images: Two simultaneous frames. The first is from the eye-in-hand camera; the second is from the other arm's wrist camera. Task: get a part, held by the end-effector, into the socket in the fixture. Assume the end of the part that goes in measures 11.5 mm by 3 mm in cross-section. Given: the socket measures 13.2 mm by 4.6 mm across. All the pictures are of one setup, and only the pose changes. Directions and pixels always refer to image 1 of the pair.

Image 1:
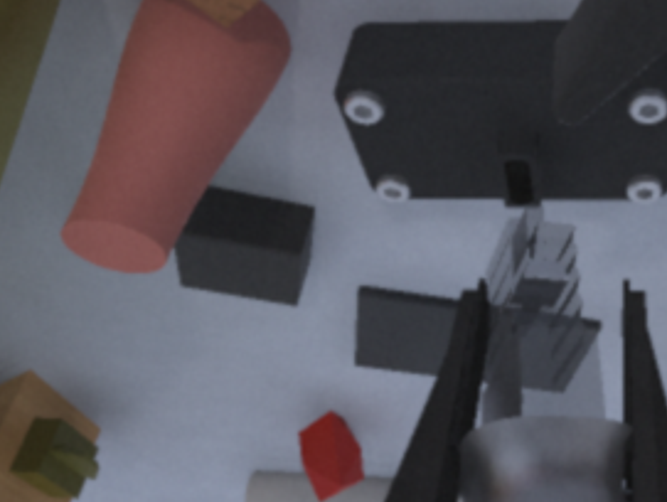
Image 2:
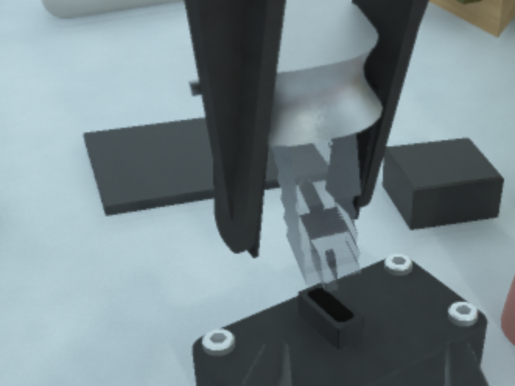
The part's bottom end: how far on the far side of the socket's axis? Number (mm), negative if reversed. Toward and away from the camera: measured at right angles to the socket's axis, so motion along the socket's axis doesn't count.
-1.5
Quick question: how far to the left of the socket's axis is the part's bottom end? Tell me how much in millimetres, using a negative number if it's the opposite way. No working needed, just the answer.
-2.1
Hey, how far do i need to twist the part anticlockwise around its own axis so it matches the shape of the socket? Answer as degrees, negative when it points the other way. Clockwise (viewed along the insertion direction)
19.9
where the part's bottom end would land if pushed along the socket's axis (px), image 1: (530, 178)

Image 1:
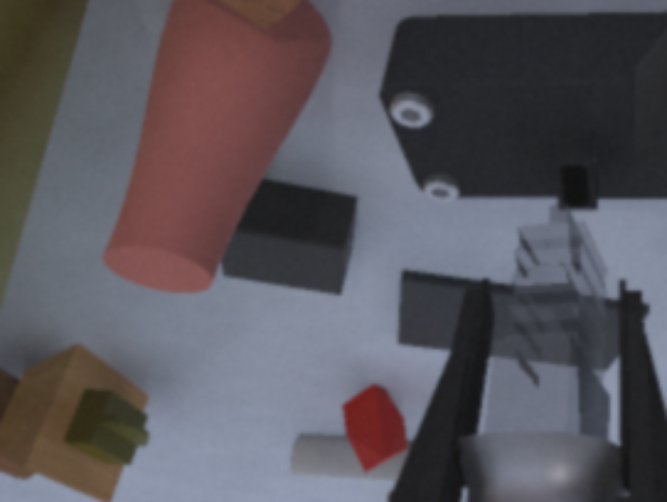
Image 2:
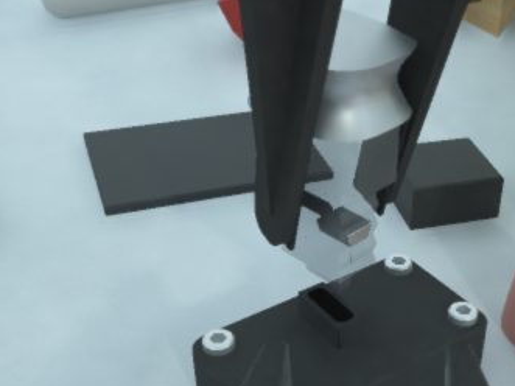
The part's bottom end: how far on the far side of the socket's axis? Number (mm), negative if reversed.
3.2
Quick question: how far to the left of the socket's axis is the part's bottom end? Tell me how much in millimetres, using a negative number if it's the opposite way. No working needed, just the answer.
1.1
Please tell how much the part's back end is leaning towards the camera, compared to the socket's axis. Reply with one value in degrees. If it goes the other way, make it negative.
0.2
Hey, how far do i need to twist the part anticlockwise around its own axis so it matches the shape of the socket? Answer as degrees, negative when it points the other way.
-10.7
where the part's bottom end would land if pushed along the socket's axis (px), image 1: (568, 196)

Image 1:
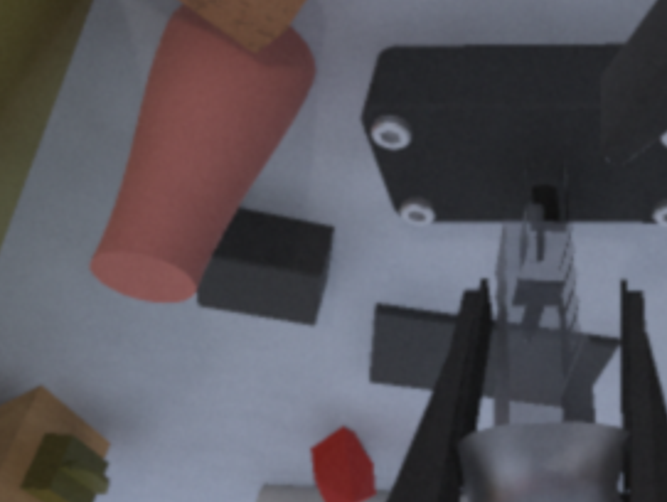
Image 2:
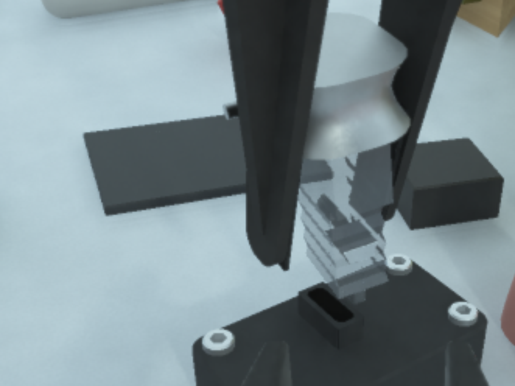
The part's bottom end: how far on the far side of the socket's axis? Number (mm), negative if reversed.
-3.2
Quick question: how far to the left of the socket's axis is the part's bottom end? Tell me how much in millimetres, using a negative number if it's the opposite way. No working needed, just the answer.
2.6
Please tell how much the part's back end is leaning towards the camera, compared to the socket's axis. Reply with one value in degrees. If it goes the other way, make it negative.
-1.5
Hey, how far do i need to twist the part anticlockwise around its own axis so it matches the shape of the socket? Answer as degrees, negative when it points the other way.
11.8
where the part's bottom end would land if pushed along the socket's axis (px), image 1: (533, 195)

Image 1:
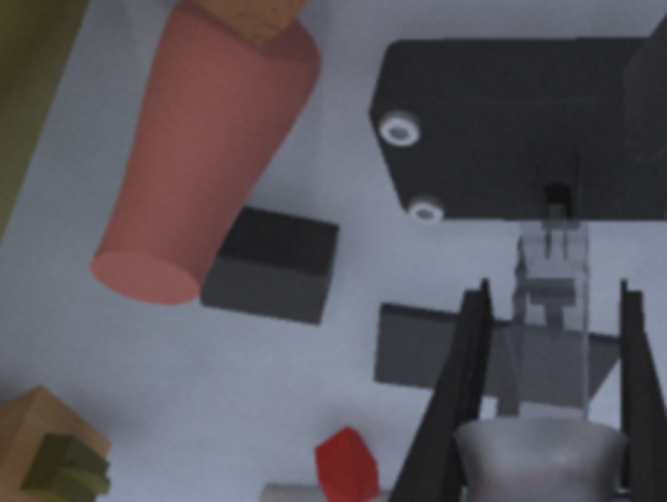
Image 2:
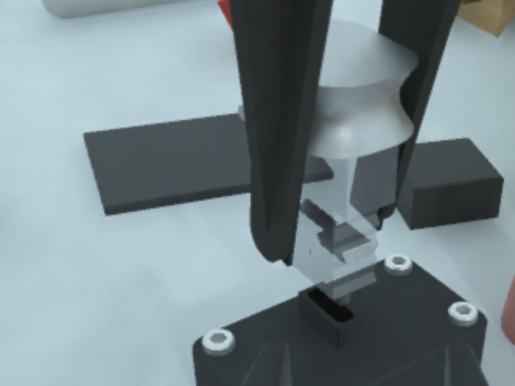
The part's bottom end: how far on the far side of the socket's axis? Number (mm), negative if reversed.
0.0
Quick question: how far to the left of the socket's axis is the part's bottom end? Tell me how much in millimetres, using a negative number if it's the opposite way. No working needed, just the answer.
0.0
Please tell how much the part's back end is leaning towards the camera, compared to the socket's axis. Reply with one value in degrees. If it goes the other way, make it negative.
0.0
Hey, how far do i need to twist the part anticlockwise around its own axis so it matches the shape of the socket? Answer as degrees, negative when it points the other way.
0.0
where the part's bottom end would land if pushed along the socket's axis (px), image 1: (558, 205)
